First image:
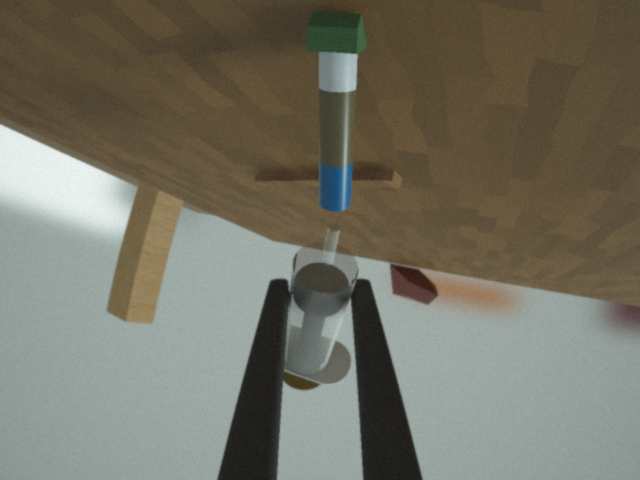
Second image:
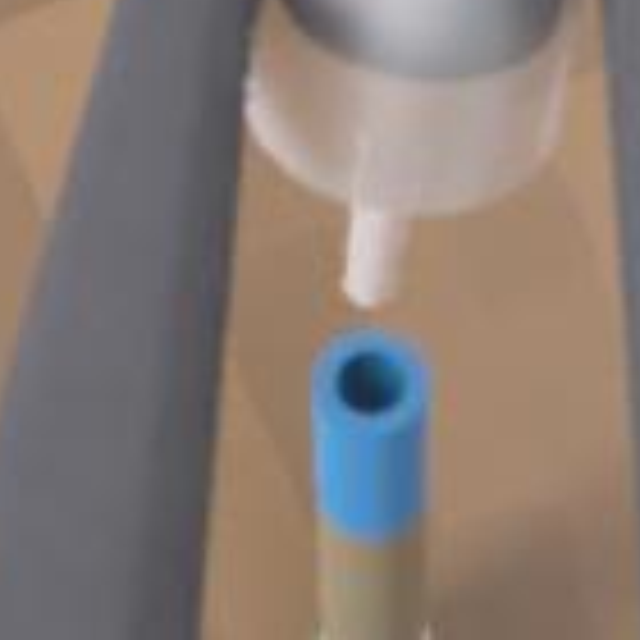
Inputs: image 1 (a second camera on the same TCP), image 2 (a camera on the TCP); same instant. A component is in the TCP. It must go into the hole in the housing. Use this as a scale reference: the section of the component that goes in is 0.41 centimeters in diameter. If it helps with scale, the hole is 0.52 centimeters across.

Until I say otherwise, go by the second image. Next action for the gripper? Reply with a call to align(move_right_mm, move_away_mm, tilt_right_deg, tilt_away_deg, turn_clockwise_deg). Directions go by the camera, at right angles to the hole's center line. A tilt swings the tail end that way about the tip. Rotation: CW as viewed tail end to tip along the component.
align(0.0, -1.2, -7, -8, 0)
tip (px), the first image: (334, 227)
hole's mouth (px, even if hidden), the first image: (334, 202)
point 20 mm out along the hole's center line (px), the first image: (333, 259)
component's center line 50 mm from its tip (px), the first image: (314, 318)
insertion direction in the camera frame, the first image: [0.00, -0.78, -0.63]
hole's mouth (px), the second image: (371, 382)
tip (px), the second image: (369, 288)
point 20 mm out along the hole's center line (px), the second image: (368, 201)
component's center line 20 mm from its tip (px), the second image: (405, 66)
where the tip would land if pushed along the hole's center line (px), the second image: (370, 367)
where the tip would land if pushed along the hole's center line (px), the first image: (334, 200)
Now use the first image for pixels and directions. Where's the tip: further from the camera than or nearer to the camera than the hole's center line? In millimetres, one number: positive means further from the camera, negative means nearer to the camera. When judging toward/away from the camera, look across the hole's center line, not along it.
1.2
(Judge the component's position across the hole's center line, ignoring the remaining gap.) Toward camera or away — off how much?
1.2 mm away from the camera.
